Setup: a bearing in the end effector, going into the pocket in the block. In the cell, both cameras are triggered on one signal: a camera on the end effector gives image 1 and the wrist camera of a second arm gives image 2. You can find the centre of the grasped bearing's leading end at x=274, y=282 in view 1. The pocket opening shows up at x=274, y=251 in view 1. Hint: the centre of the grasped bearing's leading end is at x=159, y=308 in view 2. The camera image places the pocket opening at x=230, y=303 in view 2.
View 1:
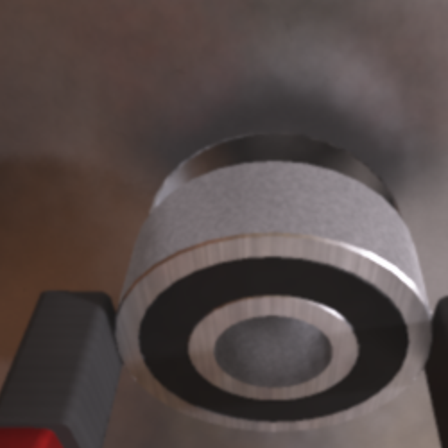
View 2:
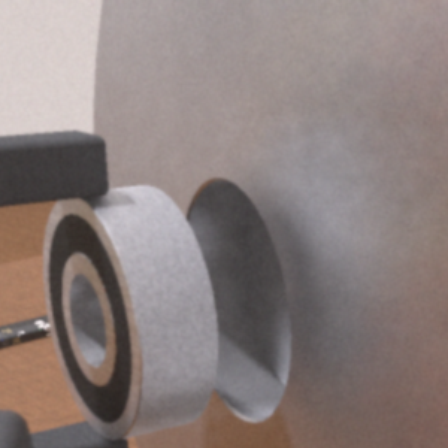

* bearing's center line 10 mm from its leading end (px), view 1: x=273, y=334
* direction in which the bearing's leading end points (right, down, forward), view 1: [0.02, -0.74, 0.67]
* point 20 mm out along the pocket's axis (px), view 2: x=123, y=322
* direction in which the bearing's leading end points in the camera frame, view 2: [0.85, -0.22, 0.47]
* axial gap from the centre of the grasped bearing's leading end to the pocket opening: 12.0 mm
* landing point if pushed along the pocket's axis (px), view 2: x=221, y=296
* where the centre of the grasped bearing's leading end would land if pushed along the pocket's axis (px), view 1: x=276, y=234

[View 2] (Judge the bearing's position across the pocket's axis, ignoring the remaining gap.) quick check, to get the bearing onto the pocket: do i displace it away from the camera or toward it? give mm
toward the camera, 3.4 mm

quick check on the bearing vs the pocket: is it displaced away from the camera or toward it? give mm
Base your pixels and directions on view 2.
away from the camera, 3.4 mm

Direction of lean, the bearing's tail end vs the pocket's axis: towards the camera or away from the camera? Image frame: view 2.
towards

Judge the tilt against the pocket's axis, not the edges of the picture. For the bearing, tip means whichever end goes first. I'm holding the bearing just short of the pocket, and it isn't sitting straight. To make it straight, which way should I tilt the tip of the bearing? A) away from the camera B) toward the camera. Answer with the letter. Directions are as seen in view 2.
B
